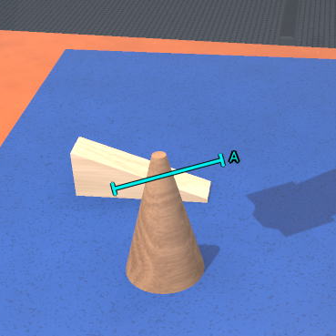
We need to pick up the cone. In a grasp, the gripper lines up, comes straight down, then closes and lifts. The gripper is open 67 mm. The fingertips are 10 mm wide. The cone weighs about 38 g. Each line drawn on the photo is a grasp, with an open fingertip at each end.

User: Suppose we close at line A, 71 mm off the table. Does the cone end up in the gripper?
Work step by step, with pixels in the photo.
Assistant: Open fingertips: (113, 188) and (221, 159)
Way in: clear.
The fingers overlap it by 11 mm from their tips.
Width at the pads: 14 mm
Once gripped, the pads press on it about 15° from head-on.
Weight: about 38 g
Center of mass: (163, 236), 3 mm horizontally from the middle of where it's gripped
The pads can hold that.
Answer: Yes
